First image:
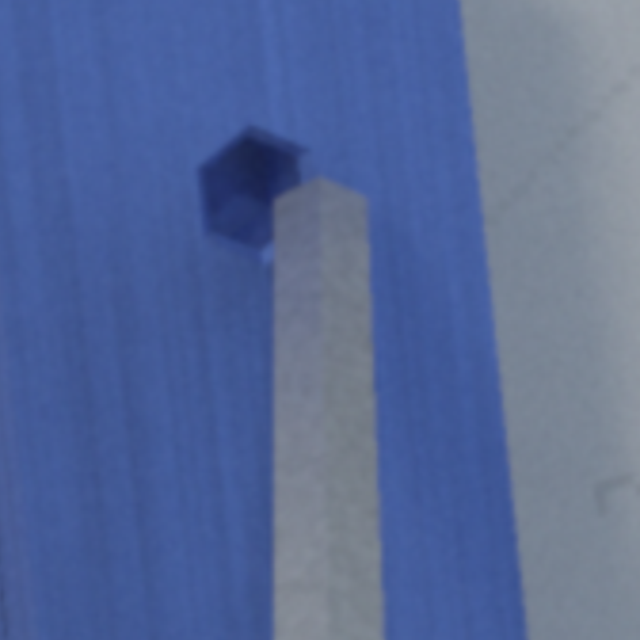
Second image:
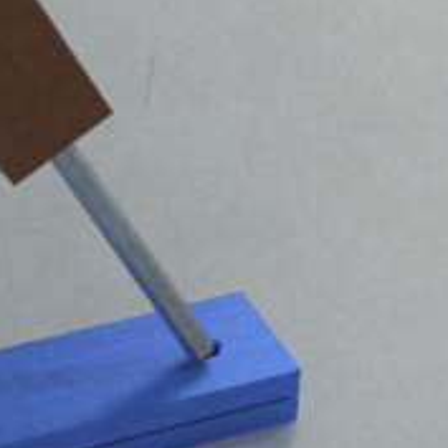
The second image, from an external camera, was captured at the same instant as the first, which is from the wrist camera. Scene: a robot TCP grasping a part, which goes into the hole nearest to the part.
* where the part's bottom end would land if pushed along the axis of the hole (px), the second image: [203, 358]
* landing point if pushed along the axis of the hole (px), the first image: [311, 214]
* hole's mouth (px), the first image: [258, 194]
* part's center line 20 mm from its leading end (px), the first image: [324, 440]
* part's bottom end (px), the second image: [203, 352]
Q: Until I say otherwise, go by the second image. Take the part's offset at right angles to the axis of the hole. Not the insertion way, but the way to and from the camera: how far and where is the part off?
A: 3.5 mm too close to the camera
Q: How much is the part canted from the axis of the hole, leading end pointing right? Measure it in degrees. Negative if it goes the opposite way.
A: +33
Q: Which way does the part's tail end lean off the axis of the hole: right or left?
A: left
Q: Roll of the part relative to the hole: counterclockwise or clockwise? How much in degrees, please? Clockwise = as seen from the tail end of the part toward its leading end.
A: 0 degrees
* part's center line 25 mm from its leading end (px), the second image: [137, 257]
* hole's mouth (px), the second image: [204, 347]
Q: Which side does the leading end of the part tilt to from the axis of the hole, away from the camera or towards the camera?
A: towards
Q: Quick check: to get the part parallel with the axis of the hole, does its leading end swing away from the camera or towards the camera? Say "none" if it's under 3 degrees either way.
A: away
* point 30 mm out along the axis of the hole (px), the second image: [208, 227]
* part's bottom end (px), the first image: [320, 217]
